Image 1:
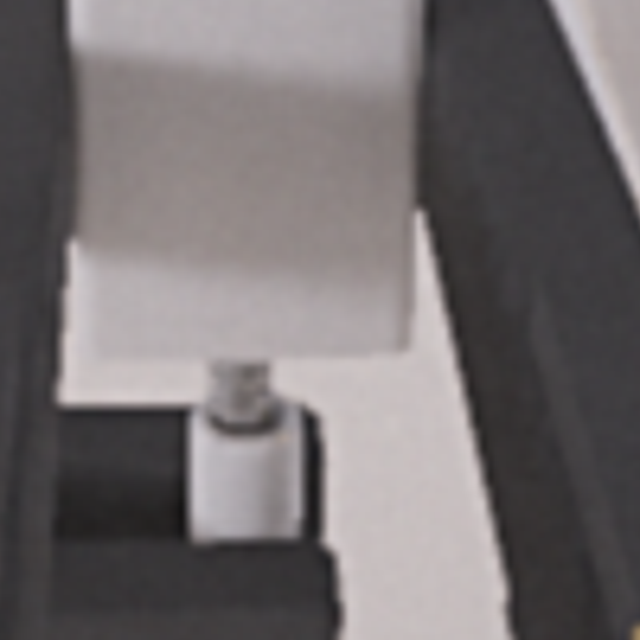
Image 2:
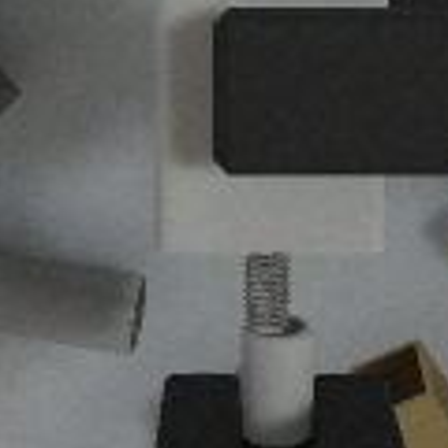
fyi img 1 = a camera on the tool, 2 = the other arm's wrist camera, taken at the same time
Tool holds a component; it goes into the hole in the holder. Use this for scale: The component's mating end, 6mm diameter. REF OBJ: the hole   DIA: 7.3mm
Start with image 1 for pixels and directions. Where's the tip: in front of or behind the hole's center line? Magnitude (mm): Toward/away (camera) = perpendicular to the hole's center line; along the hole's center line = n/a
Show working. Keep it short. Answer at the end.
Image 1: tip at (240, 403), hole at (247, 414)
Image 2: tip at (266, 326), hole at (278, 325)
Let g be the gap along the axis, d the offset away from image 1's camera, and s the offset to the right in image 1
s ≈ -0.6 mm
In image 1 it looks 1.1 mm out along the axis: 0.79 g + 0.61 d = 1.1
In image 2 it looks -1.5 mm across the axis (right is positive): -1.0 d = -1.5
Solving: g = 0.2 mm, d = 1.5 mm
Answer: behind, 1.5 mm

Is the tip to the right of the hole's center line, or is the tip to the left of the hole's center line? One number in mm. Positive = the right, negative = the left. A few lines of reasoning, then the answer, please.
Tip at (240, 403), hole at (247, 414)
Gap along the axis ≈ 0.2 mm
Pushed straight in, it lands at (240, 404)
Its miss has a component of 7.0 px to the left
Scale that way ≈ 11.01 px/mm
Offset = 7.0 / 11.01 = 0.6 mm
Answer: -0.6

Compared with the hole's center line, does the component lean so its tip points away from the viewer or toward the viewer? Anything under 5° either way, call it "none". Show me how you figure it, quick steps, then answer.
Tip at (240, 403)
30 mm back along its center line: (241, 122)
If it were straight, that would be at (241, 122)
The difference has a component of 0.0 px away from the viewer
At about 5.75 px/mm, that's 0.0 / 5.75 = 0.0 mm
Its rear end leans asin(0.0 / 30) = 0° that way
Answer: none

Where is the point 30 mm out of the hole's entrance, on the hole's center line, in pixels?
(248, 133)

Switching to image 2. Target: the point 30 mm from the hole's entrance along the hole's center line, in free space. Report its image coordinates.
(280, 108)

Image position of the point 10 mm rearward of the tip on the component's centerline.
(267, 256)

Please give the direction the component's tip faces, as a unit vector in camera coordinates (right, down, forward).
[0.00, 0.96, 0.29]

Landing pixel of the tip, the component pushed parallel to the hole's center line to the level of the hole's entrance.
(266, 327)
